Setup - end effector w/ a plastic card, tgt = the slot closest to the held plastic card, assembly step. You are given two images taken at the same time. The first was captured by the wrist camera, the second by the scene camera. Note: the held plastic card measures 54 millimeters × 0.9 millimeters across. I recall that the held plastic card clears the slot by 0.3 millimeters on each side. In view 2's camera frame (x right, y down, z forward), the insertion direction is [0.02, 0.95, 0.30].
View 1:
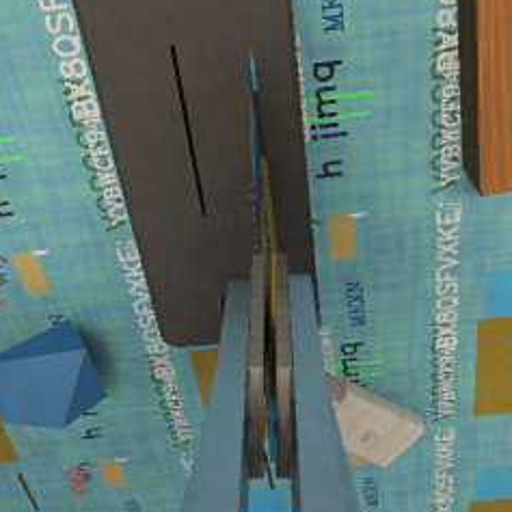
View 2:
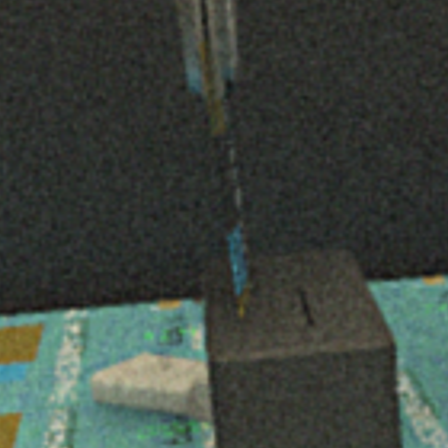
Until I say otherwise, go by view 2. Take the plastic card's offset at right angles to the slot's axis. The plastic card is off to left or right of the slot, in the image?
Left

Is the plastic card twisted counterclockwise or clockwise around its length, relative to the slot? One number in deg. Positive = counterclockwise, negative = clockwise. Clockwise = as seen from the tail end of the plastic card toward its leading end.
-6

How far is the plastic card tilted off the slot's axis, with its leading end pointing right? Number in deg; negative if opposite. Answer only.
3

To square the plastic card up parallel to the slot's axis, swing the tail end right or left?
Right

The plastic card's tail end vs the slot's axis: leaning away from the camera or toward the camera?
Away

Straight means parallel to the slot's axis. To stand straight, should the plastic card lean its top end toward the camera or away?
toward

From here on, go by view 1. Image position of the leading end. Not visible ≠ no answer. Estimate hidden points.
[252, 141]

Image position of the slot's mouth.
[189, 137]

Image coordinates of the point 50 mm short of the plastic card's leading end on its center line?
[261, 246]

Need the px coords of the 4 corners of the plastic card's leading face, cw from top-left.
[249, 55], [252, 55], [254, 213], [251, 213]

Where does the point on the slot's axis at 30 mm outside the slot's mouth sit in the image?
[177, 185]

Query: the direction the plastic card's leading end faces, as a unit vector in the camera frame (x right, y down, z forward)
[-0.07, -0.57, 0.82]

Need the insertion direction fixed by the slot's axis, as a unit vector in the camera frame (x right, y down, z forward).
[-0.01, -0.50, 0.86]

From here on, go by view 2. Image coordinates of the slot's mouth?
[304, 304]

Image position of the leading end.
[248, 301]

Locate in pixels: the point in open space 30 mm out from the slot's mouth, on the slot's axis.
[297, 217]

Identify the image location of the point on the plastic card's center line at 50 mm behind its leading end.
[226, 152]

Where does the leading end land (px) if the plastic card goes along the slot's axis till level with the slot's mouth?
[249, 308]

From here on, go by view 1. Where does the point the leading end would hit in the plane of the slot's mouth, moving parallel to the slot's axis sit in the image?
[252, 138]

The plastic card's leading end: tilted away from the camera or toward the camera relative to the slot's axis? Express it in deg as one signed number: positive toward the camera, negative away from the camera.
4

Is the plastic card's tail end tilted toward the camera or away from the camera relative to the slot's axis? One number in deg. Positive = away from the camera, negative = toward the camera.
4
